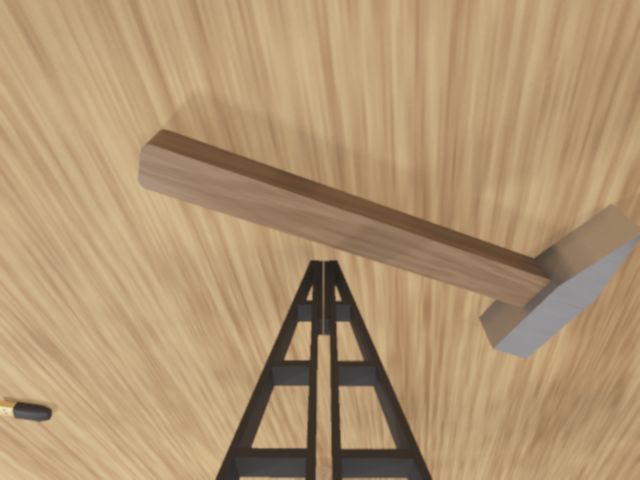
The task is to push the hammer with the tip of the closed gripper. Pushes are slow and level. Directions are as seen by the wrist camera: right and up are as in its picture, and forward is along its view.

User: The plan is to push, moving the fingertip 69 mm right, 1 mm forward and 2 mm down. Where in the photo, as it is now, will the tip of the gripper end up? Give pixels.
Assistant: (463, 271)

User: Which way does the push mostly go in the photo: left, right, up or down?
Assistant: right

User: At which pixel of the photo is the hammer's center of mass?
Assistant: (523, 288)

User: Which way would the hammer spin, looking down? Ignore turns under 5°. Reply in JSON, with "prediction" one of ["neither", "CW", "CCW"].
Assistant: {"prediction": "CW"}

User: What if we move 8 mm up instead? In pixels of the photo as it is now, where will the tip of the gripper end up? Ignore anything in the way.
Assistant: (323, 250)

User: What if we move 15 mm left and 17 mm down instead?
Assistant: (293, 300)

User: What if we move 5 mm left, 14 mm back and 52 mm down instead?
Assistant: (312, 383)
